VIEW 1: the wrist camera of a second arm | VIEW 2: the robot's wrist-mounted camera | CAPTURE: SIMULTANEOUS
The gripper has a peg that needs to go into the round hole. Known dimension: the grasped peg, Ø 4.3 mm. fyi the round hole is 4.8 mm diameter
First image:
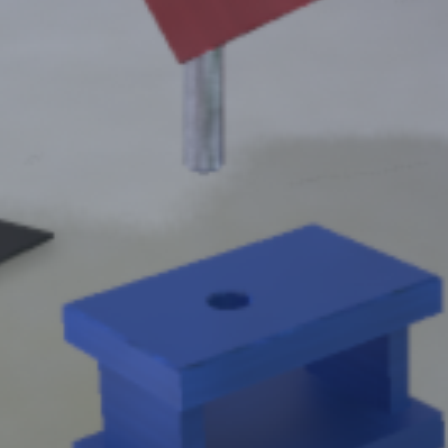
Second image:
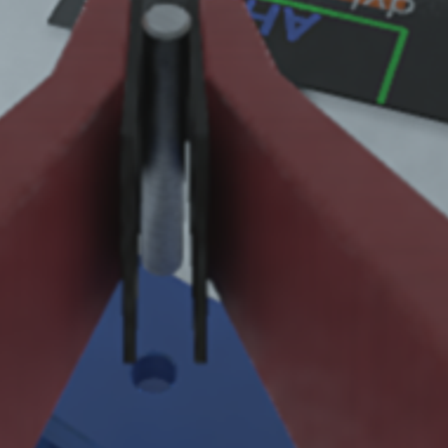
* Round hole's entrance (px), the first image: (229, 299)
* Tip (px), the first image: (204, 167)
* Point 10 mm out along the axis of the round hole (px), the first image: (225, 214)
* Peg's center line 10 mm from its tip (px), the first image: (204, 78)
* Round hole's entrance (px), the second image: (153, 371)
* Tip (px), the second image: (162, 261)
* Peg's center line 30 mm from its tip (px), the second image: (165, 60)
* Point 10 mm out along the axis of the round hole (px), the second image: (153, 312)
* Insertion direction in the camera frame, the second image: [0.00, 0.82, 0.58]
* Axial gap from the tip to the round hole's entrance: 1.5 cm
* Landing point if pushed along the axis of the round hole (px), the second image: (162, 351)
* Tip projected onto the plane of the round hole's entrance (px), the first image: (210, 294)

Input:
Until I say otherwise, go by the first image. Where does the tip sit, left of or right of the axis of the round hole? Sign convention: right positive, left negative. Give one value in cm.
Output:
-0.2

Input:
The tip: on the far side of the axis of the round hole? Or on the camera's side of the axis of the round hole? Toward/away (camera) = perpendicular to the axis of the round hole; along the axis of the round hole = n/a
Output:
Far side

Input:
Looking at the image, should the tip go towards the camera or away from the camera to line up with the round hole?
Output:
Towards

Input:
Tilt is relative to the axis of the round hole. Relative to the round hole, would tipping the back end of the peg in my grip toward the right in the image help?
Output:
No

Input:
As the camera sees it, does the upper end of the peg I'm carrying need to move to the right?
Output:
No

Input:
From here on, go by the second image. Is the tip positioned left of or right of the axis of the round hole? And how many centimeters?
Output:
Right, 0.1 cm

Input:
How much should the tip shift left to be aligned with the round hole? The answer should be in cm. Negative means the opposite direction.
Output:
0.1
